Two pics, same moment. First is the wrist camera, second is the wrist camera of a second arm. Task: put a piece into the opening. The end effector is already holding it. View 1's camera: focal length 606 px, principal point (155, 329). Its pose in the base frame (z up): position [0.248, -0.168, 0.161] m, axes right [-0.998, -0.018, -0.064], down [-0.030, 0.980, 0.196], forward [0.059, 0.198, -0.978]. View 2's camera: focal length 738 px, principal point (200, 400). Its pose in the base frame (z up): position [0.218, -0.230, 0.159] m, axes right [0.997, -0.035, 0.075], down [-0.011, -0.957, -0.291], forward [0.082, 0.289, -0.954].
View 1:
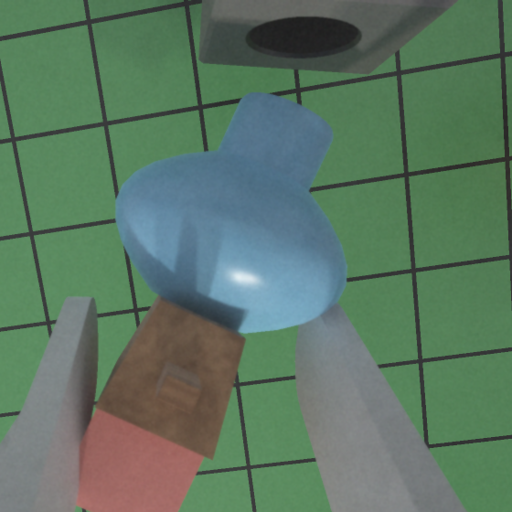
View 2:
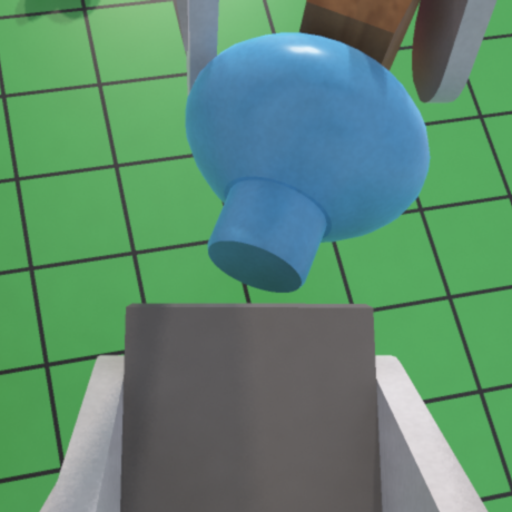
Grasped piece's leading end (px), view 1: (288, 116)
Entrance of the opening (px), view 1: (302, 39)
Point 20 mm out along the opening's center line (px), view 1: (291, 179)
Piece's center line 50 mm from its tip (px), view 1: (150, 411)
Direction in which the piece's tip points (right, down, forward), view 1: [0.41, -0.90, -0.11]
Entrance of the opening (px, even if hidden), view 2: (249, 335)
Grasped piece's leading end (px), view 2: (254, 268)
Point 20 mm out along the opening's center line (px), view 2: (248, 202)
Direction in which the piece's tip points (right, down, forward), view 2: [-0.37, 0.91, -0.20]
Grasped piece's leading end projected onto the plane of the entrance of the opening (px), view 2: (254, 339)
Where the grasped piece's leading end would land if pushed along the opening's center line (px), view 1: (294, 42)
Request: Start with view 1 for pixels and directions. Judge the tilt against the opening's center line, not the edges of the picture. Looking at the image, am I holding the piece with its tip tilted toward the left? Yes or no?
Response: No
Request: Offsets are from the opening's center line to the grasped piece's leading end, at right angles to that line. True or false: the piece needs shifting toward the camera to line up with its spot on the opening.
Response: True
